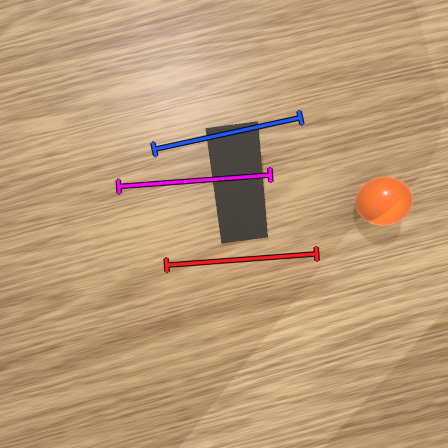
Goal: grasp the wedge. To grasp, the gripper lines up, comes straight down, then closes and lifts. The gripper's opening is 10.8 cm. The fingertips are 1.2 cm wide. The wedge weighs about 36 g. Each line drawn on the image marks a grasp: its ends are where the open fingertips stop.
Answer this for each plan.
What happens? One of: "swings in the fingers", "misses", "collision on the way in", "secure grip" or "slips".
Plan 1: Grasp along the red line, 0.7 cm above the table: misses
